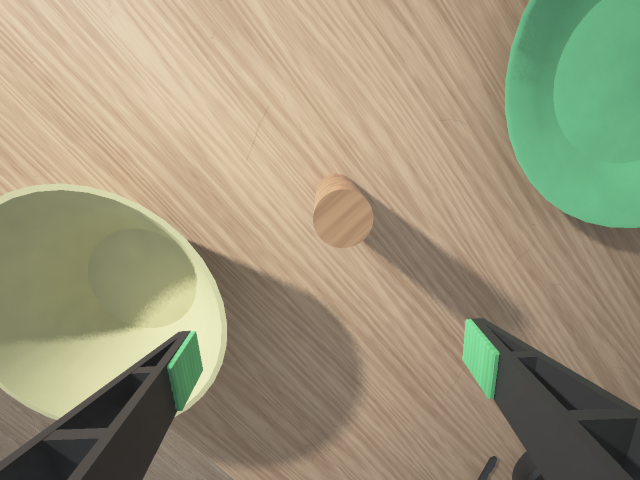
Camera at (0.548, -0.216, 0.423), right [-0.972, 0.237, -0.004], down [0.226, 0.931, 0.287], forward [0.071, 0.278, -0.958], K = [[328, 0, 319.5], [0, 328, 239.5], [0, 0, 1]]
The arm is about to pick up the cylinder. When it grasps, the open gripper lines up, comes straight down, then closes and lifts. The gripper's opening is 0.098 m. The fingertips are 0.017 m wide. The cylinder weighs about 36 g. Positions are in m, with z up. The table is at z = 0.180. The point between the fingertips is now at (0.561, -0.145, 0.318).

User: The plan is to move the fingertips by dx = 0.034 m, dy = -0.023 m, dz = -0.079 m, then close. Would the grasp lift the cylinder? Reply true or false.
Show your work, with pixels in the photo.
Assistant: Open fingertips: (179, 247) and (345, 239)
Their height above the table: 0.059 m
Way in: a finger hits the cylinder at (351, 237).
Answer: false

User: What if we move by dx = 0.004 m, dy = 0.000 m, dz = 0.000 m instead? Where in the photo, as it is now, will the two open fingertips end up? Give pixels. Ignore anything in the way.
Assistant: (190, 352) and (453, 341)

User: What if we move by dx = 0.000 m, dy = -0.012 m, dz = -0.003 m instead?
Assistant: (192, 318) and (456, 307)

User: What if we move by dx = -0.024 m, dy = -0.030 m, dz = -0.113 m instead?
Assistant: (278, 204) and (423, 196)

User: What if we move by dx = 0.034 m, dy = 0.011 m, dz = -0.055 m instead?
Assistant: (183, 318) and (361, 310)
